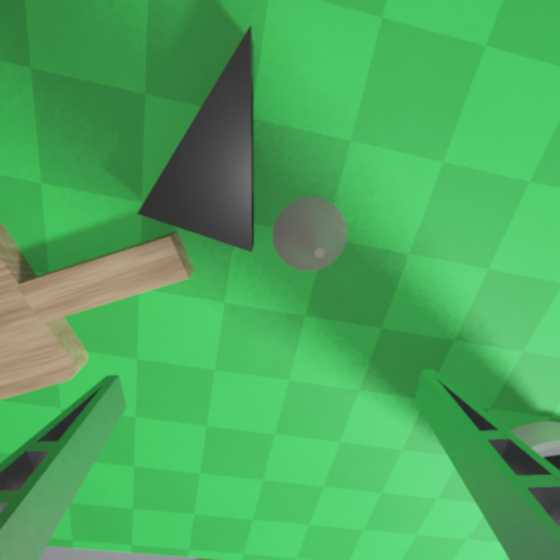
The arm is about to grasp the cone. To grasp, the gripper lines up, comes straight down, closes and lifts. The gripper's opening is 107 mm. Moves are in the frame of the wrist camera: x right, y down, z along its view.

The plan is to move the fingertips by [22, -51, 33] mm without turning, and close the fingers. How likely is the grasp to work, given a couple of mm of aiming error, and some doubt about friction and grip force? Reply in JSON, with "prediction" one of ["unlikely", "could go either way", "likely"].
{"prediction": "unlikely"}
